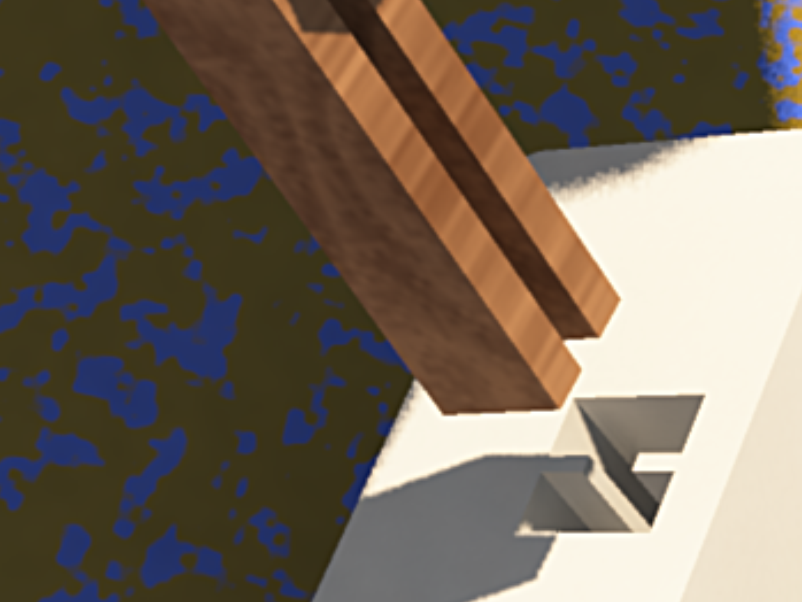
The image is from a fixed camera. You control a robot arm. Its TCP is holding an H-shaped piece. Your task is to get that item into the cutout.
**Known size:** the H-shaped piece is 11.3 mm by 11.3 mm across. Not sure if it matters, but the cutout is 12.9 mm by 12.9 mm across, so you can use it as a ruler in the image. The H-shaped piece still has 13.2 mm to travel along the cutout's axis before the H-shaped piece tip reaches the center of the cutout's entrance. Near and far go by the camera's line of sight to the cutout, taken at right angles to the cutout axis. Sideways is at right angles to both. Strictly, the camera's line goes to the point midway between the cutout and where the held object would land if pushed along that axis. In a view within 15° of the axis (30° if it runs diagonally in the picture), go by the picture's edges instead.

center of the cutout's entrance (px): [610, 463]
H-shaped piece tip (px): [532, 357]
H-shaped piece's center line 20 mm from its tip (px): [398, 165]
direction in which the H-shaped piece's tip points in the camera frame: [0.49, 0.74, 0.46]
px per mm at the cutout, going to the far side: 8.5
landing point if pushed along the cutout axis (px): [619, 462]
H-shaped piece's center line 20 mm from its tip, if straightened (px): [390, 188]
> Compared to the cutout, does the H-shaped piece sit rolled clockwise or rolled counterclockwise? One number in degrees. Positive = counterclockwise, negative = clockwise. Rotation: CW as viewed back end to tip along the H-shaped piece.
0
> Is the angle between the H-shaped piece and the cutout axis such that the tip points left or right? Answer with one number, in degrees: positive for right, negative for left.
-4
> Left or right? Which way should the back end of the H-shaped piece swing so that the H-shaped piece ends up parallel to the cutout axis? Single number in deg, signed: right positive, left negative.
-4
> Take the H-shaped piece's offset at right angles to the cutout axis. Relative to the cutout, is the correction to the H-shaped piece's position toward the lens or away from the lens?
Away from the lens
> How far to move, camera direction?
1 mm away from the camera.
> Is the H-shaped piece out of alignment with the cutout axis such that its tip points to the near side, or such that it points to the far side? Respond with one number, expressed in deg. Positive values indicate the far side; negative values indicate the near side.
-5
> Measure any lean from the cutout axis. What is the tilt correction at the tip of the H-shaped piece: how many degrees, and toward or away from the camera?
5° away from the camera
